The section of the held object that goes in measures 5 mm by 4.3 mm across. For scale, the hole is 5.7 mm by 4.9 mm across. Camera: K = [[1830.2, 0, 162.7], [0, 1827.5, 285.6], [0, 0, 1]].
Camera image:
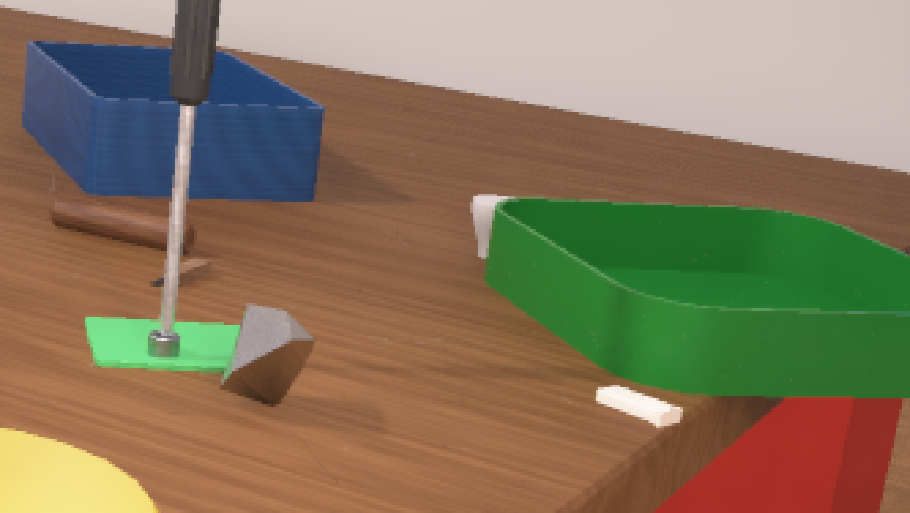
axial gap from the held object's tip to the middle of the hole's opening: 3 mm
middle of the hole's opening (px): [164, 334]
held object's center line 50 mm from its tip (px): [180, 187]
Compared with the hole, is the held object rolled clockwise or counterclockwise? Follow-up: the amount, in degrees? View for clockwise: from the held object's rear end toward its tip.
Unclear from this view: somewhere between 47° clockwise and 40° counterclockwise. I'd look again from closer, or from another side.
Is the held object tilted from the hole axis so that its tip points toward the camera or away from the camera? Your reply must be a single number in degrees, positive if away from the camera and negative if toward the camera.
0
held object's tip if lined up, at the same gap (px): [165, 326]
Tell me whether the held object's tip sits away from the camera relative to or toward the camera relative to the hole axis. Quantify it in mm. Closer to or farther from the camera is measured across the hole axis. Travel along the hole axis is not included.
Can't tell exactly from this view: probably between 14 mm toward and 1 mm toward. I'd look again from closer, or from another side.
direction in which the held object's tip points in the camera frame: [-0.09, 0.96, 0.27]
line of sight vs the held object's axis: 73°
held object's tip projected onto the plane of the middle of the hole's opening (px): [165, 337]
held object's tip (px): [166, 329]
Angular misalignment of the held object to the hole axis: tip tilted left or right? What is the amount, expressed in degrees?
0°
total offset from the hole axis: 3 mm
